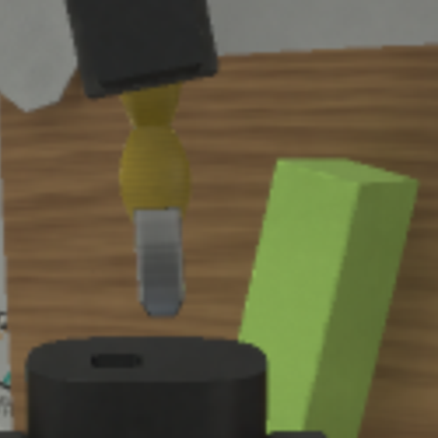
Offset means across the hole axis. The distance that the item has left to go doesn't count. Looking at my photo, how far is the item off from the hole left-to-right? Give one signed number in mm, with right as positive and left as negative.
+4.8 mm
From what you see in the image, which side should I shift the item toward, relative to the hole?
The left
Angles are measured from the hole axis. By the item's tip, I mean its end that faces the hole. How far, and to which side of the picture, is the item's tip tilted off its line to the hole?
3° to the right
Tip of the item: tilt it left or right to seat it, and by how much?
Left by 3°
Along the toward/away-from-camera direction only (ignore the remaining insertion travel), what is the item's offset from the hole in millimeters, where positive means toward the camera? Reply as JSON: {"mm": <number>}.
{"mm": 3.2}
